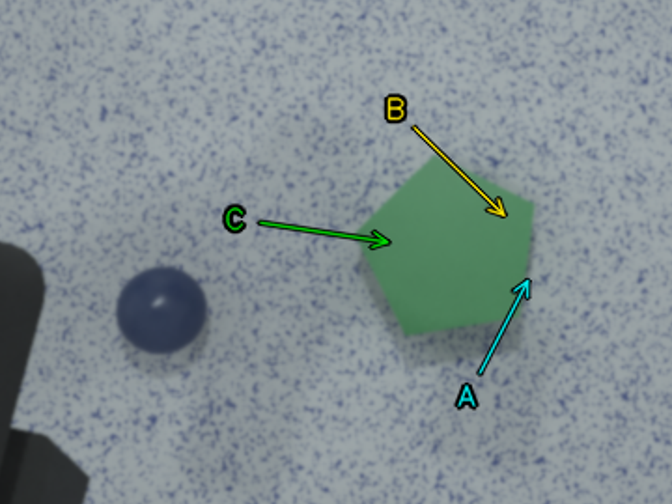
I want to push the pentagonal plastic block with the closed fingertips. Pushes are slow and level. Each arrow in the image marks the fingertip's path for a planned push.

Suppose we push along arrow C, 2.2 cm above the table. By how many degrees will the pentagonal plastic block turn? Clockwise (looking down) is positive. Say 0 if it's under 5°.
0
